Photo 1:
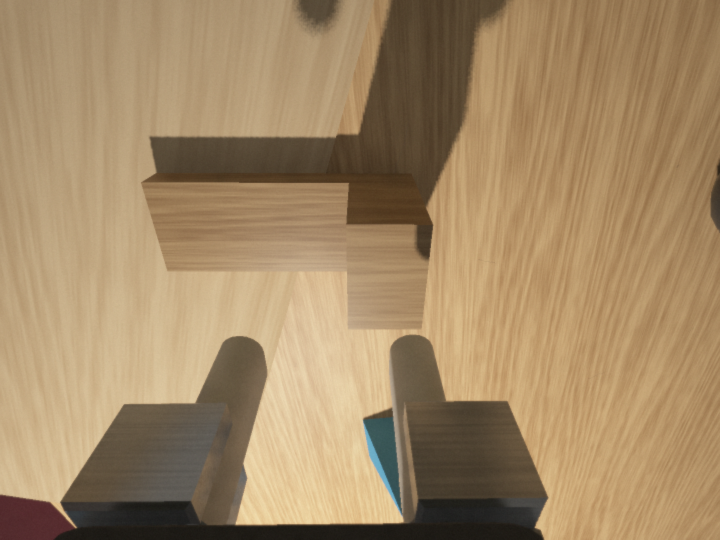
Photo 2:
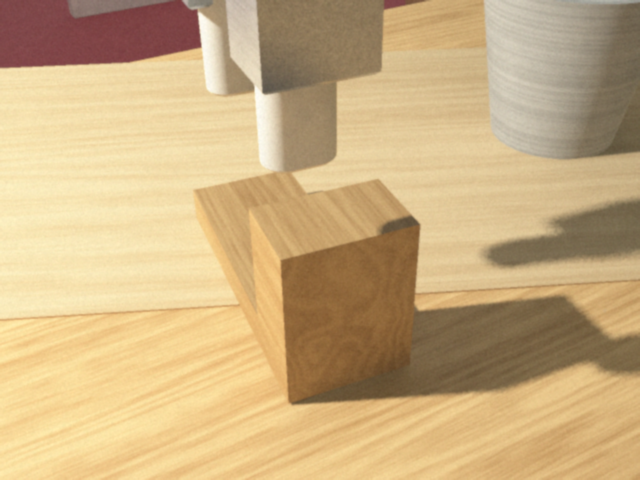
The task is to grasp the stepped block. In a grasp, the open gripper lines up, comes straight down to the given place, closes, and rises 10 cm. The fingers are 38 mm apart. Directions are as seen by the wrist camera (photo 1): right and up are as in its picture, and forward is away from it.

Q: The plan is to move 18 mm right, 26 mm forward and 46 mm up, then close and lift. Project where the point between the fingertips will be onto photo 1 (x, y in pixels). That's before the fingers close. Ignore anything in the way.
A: (381, 221)

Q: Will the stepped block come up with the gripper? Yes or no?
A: Yes

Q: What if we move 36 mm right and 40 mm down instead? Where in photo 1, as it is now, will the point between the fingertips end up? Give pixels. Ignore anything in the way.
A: (444, 485)

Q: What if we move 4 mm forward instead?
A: (329, 354)

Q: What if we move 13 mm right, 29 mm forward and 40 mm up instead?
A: (368, 238)

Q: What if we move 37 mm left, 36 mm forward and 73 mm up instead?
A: (243, 158)

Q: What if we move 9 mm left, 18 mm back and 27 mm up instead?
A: (286, 270)

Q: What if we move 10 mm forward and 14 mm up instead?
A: (330, 310)

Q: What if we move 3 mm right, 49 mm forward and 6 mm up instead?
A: (344, 318)

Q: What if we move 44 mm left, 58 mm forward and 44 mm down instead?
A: (243, 422)
